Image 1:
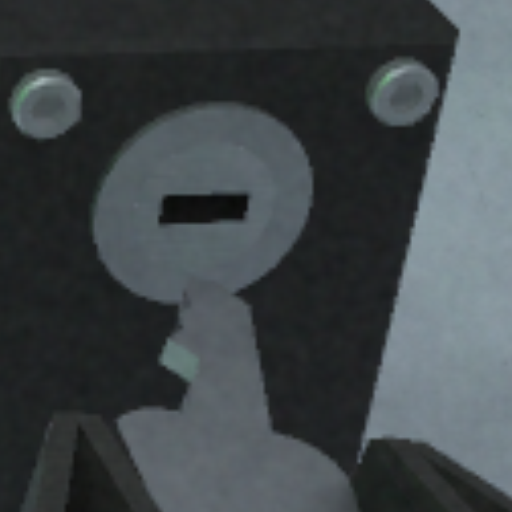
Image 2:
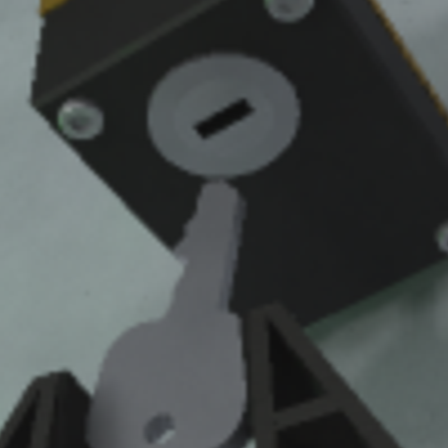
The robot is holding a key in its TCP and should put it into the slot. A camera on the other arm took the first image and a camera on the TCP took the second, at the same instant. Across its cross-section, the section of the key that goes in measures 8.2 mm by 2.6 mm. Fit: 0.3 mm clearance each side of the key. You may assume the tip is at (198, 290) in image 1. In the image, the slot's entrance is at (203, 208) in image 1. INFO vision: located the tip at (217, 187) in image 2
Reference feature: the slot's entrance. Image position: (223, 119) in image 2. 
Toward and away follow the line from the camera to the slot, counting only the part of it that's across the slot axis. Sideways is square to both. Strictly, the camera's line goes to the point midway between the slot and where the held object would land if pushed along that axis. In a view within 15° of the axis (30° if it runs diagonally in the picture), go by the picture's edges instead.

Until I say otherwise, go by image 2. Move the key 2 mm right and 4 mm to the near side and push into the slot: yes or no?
No. Swing the key's rear end 12 degrees right and 6 degrees to the near side, pivoting on its tip. Turn it 9 degrees counterclockwise, as seen from its rear end. Then make that move, and slide it straight in.
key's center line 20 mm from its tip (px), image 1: (216, 416)
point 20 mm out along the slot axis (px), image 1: (275, 322)
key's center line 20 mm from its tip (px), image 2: (194, 303)
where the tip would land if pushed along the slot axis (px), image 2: (212, 141)
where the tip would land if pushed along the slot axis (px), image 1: (165, 232)
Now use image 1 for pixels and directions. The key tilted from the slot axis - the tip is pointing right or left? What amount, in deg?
11 degrees right
